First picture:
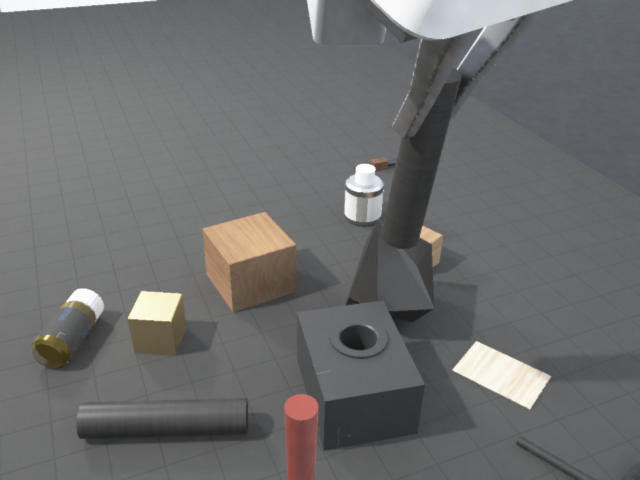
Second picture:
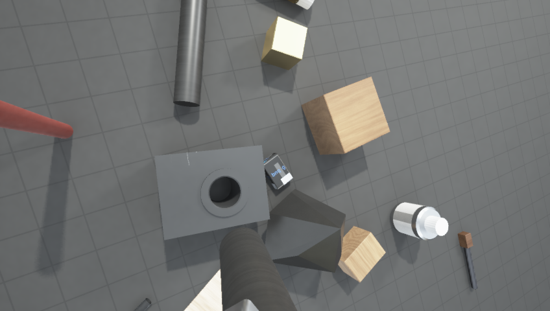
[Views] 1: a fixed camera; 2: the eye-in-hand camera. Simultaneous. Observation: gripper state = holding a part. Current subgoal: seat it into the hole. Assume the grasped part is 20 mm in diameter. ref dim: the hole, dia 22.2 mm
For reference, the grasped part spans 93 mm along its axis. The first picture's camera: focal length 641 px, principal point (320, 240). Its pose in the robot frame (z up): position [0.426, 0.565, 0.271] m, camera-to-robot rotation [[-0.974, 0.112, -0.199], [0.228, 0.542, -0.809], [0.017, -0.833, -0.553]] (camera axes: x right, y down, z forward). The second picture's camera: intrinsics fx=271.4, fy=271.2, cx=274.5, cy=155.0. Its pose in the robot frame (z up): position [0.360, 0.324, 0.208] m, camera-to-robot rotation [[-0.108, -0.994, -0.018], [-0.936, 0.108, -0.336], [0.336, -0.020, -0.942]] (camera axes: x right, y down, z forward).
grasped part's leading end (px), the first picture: (399, 236)
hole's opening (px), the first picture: (358, 336)
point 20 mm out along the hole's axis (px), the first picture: (360, 310)
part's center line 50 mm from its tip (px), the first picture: (418, 156)
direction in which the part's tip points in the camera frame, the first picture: [-0.10, 0.76, 0.64]
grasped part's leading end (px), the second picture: (241, 249)
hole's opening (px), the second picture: (225, 192)
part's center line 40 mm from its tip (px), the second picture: (255, 299)
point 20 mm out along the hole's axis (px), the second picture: (230, 195)
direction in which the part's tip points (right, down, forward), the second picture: [-0.22, -0.05, 0.97]
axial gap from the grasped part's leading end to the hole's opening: 72.4 mm
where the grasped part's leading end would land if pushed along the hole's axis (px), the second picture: (219, 217)
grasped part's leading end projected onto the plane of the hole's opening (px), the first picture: (389, 339)
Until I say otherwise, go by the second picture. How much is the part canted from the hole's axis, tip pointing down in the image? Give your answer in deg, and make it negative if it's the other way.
-4.0
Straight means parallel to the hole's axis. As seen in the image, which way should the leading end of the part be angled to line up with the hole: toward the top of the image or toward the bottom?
bottom
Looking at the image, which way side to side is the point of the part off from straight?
Right
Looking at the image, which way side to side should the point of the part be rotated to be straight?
Left
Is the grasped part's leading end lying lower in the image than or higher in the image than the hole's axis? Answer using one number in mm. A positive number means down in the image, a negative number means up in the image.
17.6
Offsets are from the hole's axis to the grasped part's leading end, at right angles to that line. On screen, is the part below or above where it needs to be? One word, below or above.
below
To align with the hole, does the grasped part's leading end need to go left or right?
right
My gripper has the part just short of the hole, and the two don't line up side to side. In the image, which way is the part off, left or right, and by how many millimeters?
Left, 4.4 mm
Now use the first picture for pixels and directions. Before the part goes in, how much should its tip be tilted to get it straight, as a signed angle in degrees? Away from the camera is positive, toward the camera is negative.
-5.8°
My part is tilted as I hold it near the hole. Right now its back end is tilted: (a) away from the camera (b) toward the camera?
b
